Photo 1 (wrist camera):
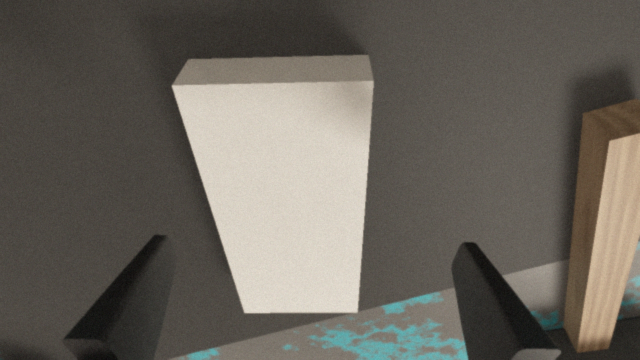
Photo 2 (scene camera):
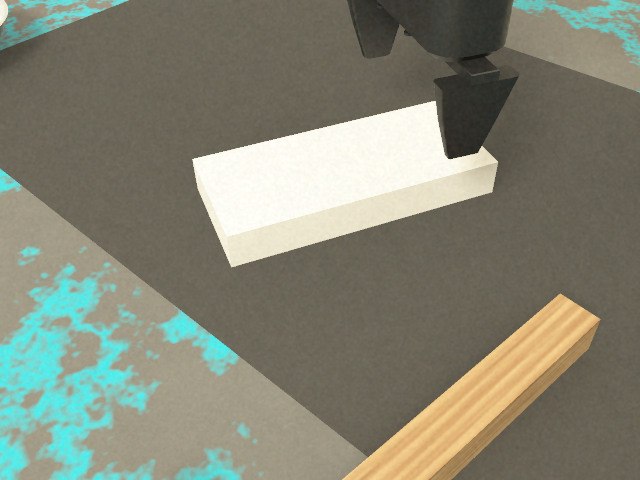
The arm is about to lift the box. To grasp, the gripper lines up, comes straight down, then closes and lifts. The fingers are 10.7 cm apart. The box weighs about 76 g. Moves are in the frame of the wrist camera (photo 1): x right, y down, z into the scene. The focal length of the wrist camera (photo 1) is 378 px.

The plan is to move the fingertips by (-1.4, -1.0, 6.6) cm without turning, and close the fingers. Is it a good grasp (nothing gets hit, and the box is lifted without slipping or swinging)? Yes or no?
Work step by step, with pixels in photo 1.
Open fingertips: (194, 207) and (387, 212)
Their height above the table: 0.9 cm
Way in: clear.
The fingers overlap it by 1.4 cm from their tips.
Width at the pads: 7.7 cm
Once gripped, the pads press on it head-on.
Weight: about 76 g
Center of mass: (291, 214), 0.2 cm horizontally from the middle of where it's gripped
The pads can hold that.
Answer: Yes

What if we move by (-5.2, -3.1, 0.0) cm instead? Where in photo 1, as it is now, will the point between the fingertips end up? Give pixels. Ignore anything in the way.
(178, 170)

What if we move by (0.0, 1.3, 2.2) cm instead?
(315, 271)
